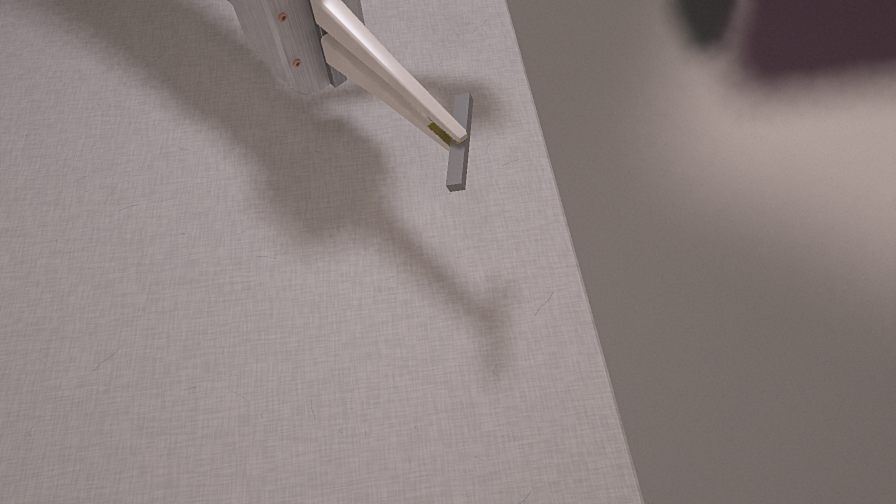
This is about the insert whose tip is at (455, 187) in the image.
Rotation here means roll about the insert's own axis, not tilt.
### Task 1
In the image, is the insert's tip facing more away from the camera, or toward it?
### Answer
toward
